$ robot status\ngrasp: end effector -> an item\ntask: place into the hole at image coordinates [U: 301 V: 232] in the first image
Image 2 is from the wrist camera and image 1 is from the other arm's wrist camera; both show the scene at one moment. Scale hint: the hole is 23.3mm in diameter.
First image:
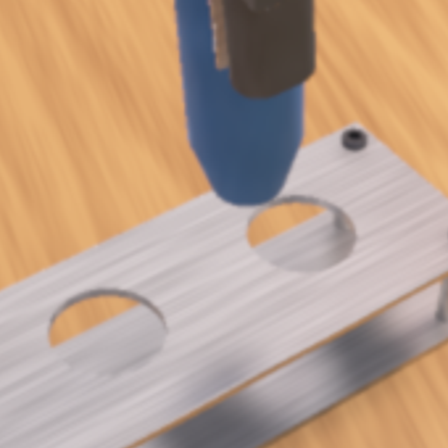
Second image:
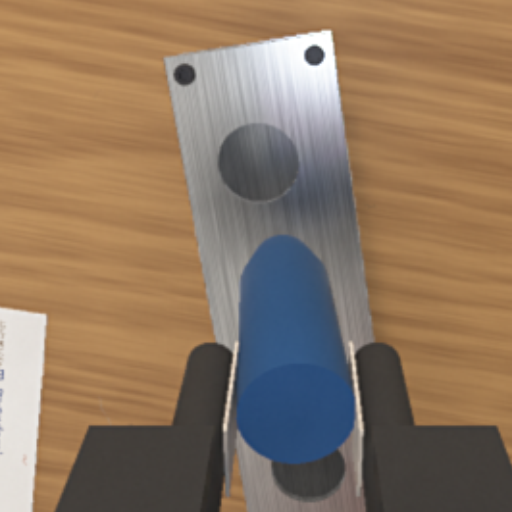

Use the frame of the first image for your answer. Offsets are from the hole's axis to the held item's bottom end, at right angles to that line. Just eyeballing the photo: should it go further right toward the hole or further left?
It should go further right.
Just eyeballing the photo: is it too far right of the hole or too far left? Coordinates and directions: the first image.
It's too far left.
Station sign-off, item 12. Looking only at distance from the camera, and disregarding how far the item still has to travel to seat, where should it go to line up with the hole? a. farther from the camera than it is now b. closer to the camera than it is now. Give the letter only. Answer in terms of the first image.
a
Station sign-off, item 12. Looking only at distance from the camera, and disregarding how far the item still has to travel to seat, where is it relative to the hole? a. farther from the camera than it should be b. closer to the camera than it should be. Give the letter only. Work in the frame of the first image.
b
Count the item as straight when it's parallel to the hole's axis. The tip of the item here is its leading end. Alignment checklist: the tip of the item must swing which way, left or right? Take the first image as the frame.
left
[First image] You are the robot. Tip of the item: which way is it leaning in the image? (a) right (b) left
a
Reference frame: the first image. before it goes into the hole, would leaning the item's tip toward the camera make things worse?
no
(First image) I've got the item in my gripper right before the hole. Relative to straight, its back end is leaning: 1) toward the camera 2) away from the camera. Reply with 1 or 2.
1
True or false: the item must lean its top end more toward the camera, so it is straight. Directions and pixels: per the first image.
False
